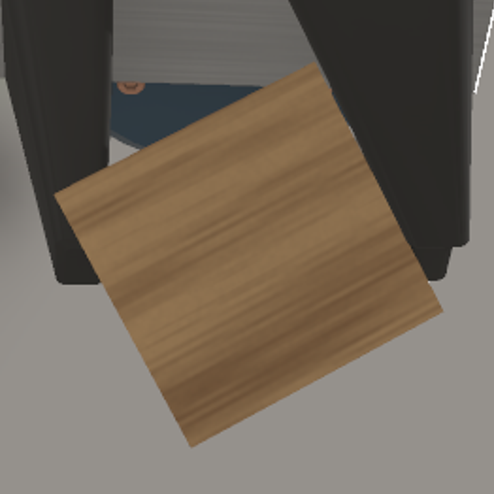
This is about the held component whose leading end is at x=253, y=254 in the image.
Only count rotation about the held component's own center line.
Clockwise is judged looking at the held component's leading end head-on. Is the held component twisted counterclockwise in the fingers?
Yes
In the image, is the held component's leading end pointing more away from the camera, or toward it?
Toward
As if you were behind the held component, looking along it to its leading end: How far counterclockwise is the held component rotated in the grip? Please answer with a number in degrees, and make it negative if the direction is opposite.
-29
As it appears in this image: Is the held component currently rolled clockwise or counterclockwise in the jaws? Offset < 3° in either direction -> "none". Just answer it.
Counterclockwise
